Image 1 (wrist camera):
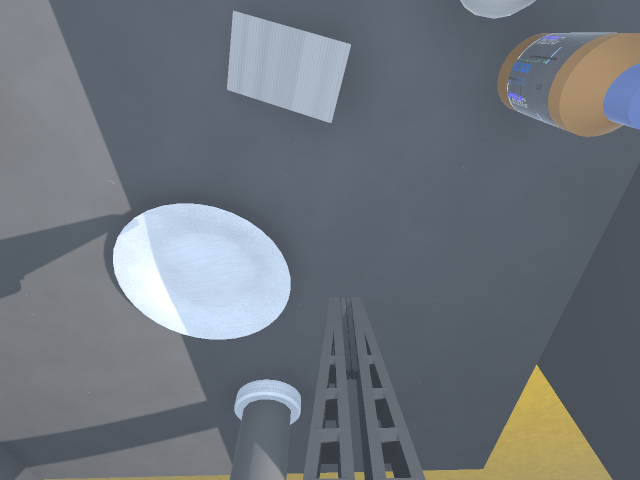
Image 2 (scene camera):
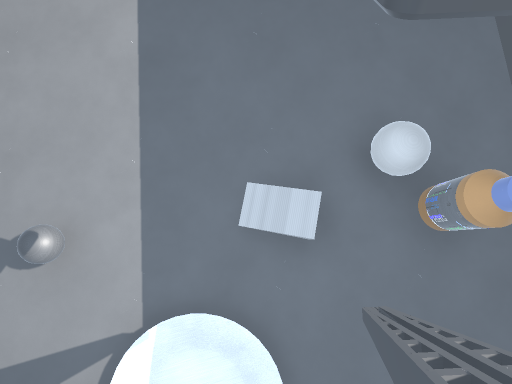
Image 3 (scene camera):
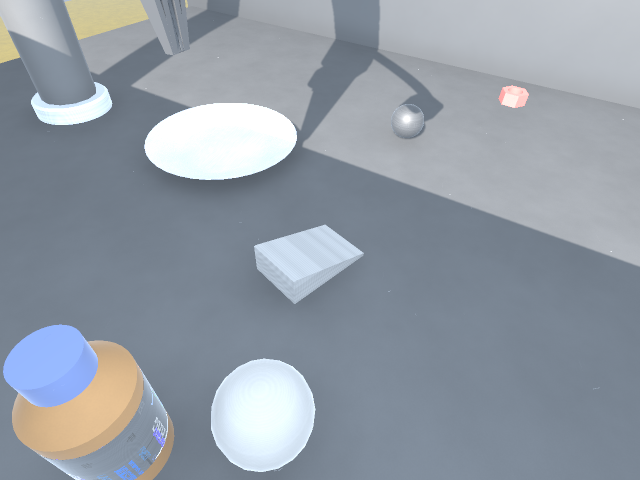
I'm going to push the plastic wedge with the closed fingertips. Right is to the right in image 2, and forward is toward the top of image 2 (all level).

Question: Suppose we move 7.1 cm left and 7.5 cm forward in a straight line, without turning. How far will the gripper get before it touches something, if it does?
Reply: All the way
